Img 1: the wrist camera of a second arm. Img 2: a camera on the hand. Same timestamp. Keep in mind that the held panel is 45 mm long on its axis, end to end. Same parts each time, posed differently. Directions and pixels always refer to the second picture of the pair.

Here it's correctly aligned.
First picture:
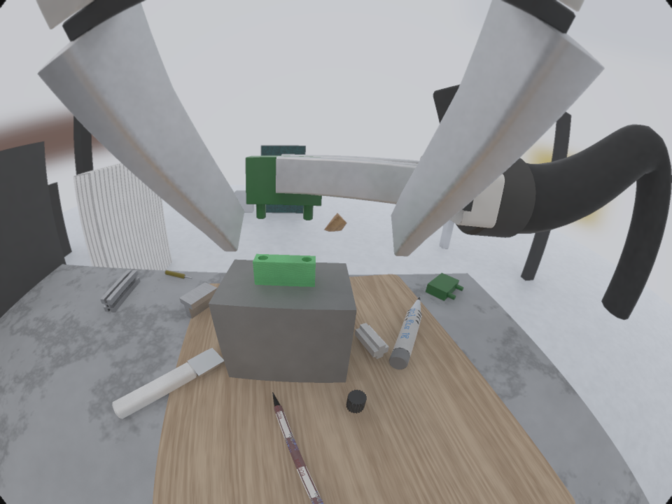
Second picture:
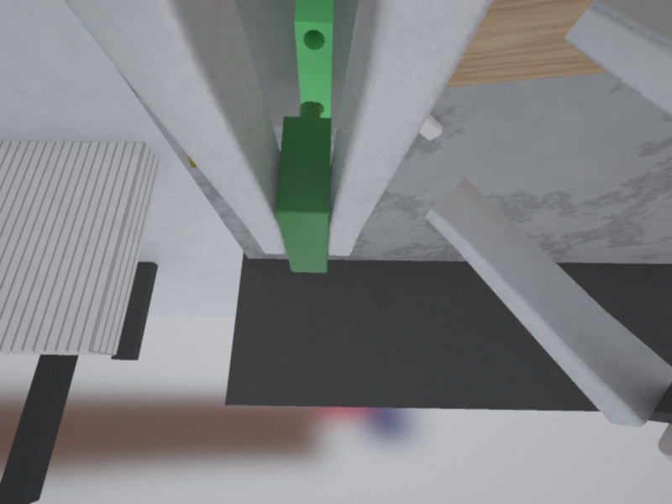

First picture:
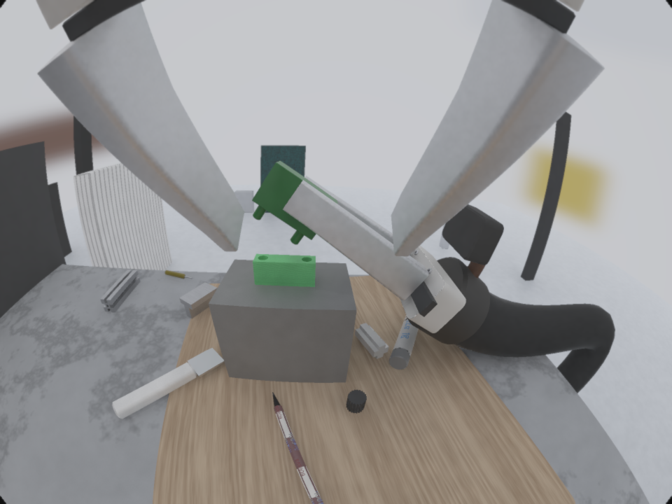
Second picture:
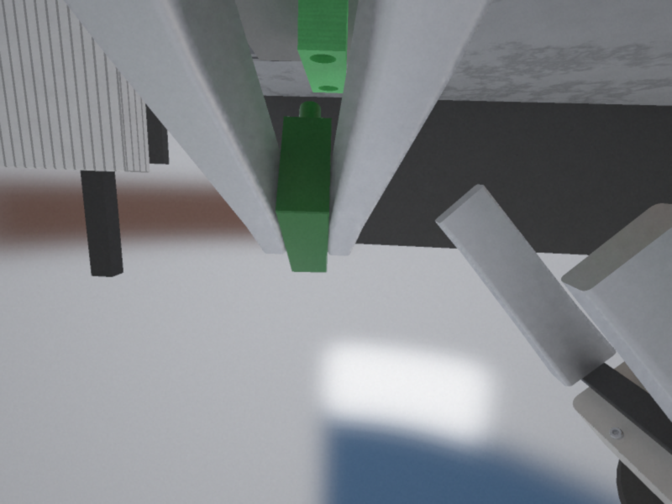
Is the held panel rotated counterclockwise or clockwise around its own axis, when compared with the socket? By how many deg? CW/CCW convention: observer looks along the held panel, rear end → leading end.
Clockwise, 3 degrees
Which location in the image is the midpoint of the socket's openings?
(325, 75)
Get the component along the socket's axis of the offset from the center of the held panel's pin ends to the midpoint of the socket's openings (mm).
21 mm

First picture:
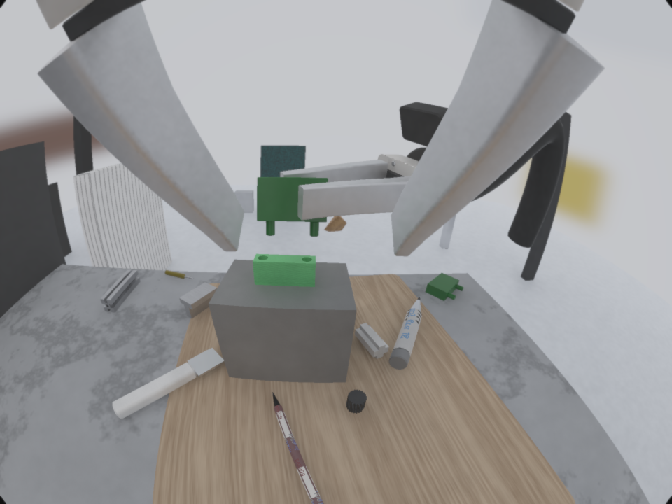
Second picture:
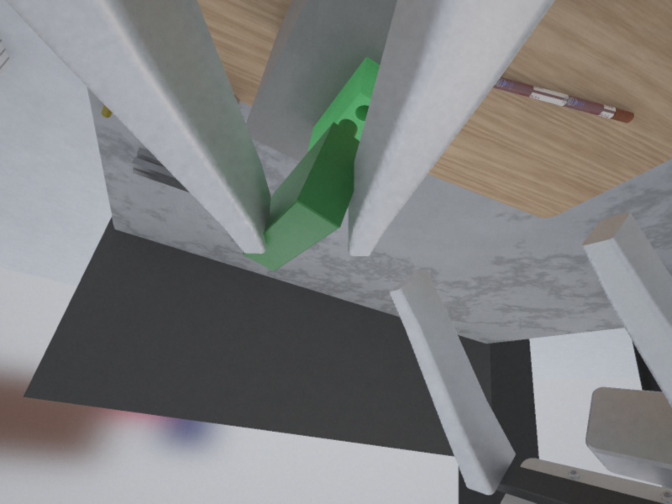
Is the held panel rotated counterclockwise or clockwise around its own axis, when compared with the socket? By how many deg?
Clockwise, 1 degree
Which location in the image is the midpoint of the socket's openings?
(343, 137)
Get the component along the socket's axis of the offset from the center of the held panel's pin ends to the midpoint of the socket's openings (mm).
16 mm

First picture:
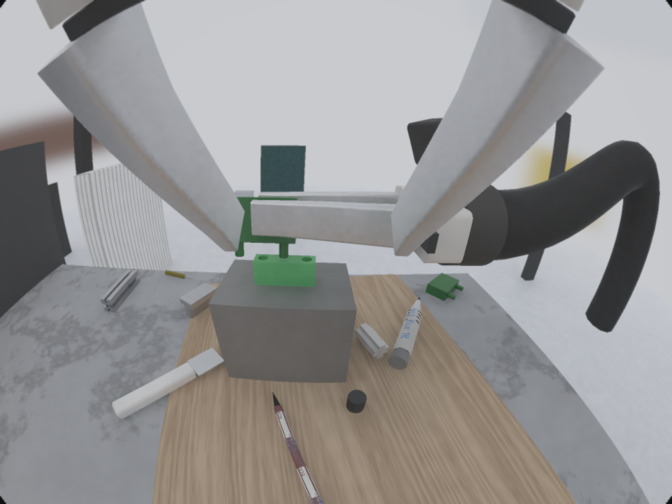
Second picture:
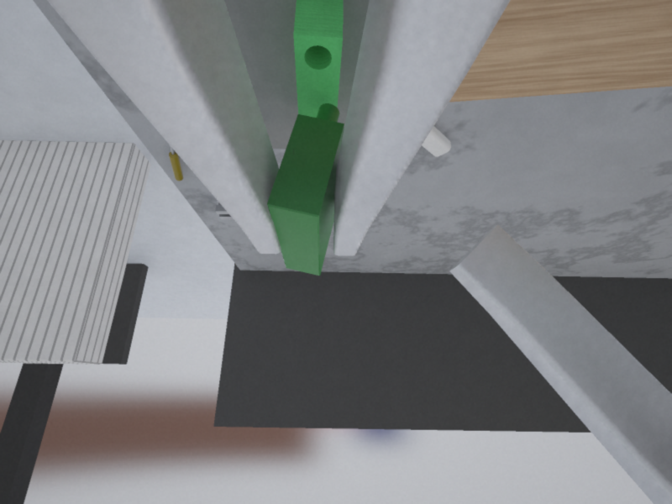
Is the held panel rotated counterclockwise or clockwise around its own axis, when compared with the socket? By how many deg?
Counterclockwise, 1 degree
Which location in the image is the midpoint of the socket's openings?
(317, 102)
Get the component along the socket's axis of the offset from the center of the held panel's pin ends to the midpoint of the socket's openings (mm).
3 mm

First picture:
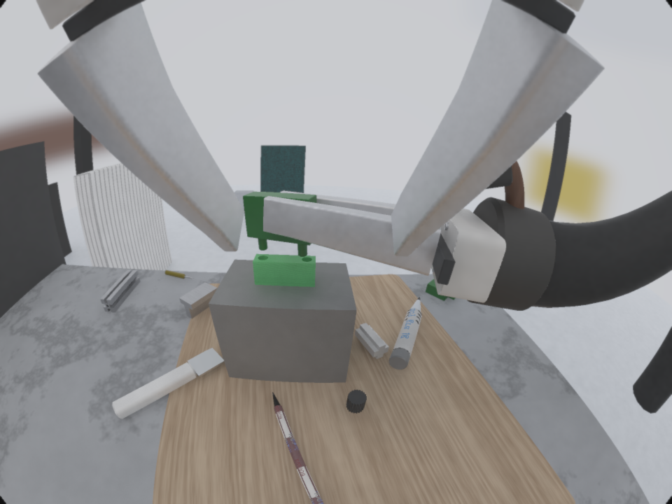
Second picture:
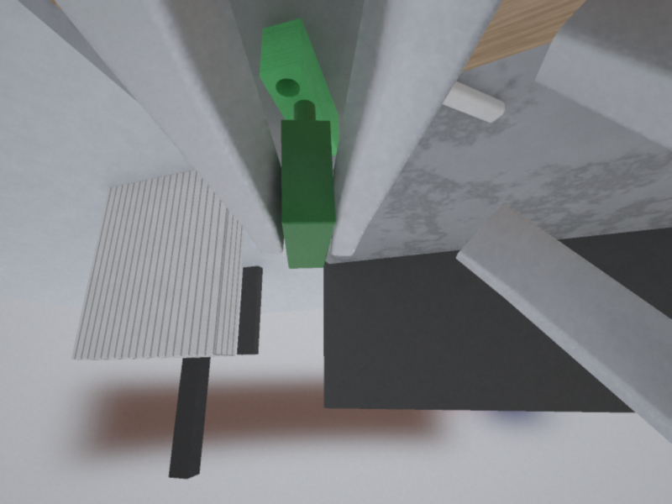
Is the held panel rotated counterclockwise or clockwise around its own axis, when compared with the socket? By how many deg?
Clockwise, 21 degrees
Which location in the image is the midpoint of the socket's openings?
(305, 121)
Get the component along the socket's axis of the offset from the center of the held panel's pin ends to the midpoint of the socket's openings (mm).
5 mm

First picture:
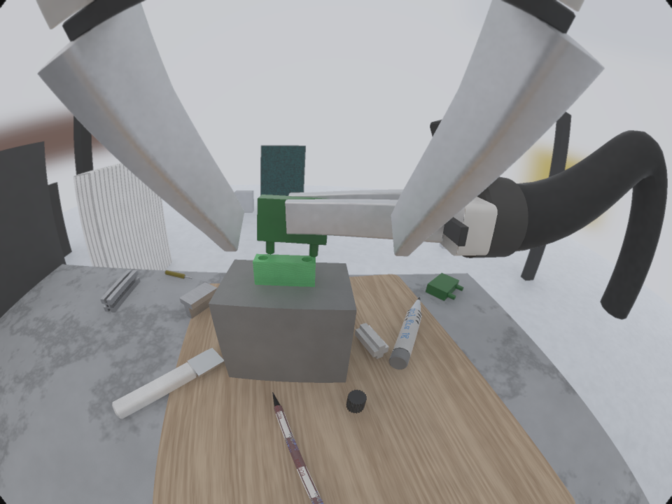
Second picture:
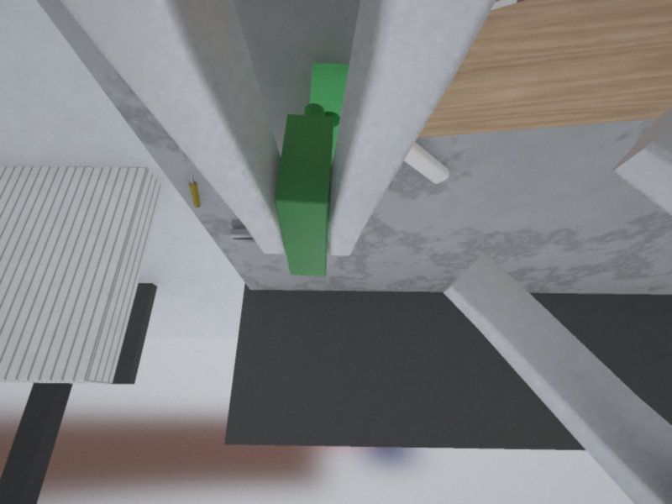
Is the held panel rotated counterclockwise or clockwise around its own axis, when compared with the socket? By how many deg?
0 degrees
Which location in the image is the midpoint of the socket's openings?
(328, 151)
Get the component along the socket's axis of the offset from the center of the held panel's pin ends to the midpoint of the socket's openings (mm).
1 mm
